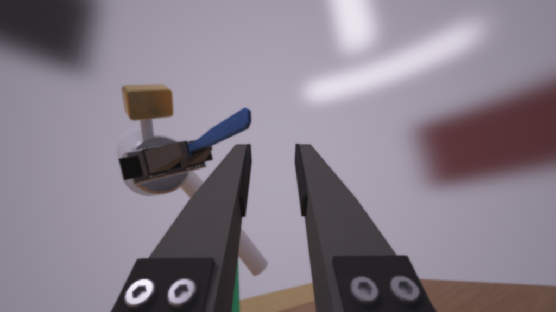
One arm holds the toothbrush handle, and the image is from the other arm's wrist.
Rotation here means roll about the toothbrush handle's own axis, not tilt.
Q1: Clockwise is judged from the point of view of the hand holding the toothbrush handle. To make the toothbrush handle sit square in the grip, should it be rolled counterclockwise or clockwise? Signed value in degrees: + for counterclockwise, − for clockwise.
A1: -15

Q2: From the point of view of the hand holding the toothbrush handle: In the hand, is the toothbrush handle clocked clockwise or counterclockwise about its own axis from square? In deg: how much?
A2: counterclockwise, 15 deg

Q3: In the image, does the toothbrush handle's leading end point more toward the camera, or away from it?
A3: toward
